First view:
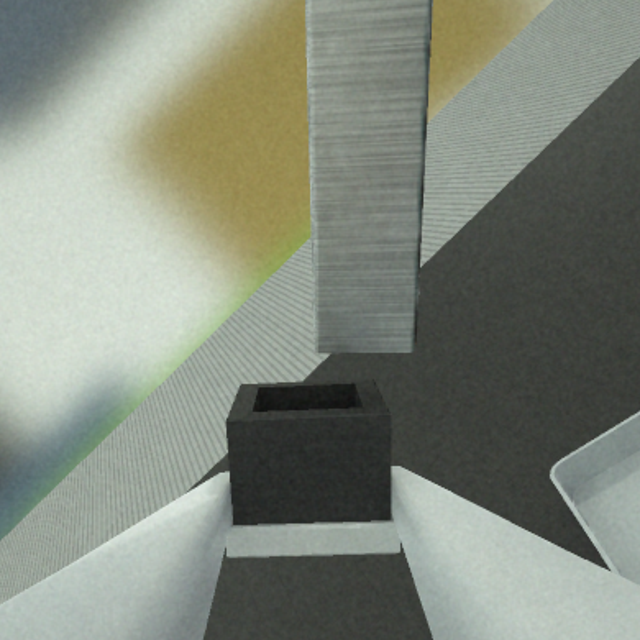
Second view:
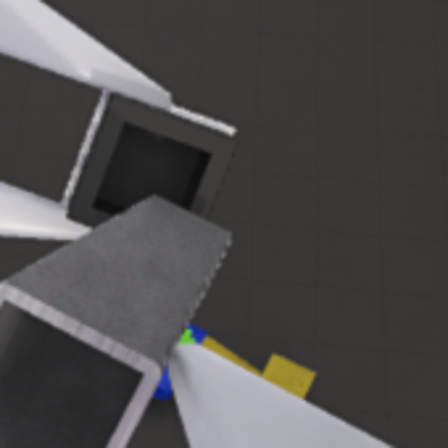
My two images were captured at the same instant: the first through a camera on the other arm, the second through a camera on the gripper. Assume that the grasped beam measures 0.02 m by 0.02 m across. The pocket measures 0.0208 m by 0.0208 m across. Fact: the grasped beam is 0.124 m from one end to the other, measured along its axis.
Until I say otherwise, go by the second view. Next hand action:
Swing the grasped beam's rear end 11 degrees right and 3 degrees down in the image, pivoting on its tip. Roll it 5 degrees counterclockwise, as seen from its rear end. Shift the grasped beam 4.2 mm left and 14.8 mm up in the image. Then push it straight in.

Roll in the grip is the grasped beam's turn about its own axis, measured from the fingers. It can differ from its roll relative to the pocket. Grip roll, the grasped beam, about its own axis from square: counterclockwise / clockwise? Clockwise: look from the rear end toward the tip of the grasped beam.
clockwise
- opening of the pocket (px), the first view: (306, 396)
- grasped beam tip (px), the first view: (364, 335)
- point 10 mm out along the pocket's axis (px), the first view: (304, 347)
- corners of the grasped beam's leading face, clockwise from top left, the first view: (319, 320), (410, 319), (416, 352), (313, 353)
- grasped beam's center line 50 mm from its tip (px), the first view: (367, 64)
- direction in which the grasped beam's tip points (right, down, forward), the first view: [0.06, 0.89, 0.46]
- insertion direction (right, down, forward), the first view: [0.06, 0.96, 0.27]
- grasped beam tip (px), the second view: (172, 254)
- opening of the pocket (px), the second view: (151, 180)
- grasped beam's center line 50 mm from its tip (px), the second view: (139, 291)
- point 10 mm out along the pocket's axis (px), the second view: (154, 186)
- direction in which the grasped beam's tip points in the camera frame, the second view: [0.29, -0.11, 0.95]
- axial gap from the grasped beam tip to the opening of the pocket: 10.5 mm
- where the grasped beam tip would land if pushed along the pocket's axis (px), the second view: (168, 245)
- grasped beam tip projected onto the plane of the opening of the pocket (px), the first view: (365, 384)

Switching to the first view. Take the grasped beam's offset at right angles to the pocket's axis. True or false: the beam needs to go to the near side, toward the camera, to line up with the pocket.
True
